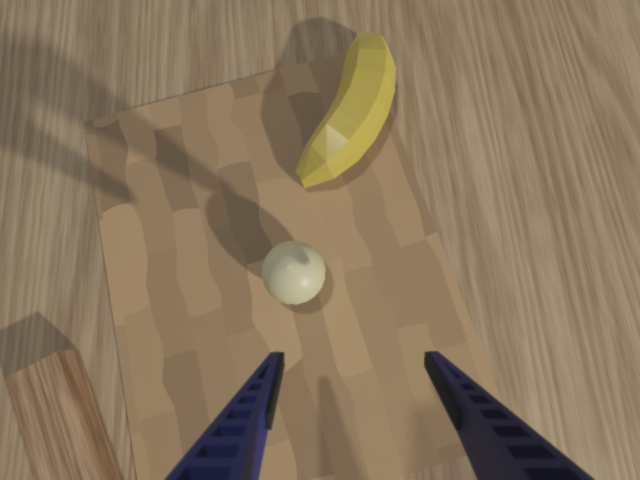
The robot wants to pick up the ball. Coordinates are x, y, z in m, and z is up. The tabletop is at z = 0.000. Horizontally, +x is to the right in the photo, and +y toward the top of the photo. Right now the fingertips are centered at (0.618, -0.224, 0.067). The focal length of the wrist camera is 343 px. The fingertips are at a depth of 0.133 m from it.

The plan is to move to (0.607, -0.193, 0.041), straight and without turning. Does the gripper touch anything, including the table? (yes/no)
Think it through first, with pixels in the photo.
Path of the gripper's tip: (353, 358) to (324, 286)
Height above the table: 0.067 m to 0.041 m
Nothing is in the way.
Answer: no

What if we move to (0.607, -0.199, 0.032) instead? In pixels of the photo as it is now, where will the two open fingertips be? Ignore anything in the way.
(270, 298) and (377, 297)

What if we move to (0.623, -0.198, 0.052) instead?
(299, 293) and (420, 292)

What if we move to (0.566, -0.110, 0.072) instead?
(173, 95) and (291, 93)

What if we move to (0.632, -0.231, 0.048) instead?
(321, 372) and (445, 371)
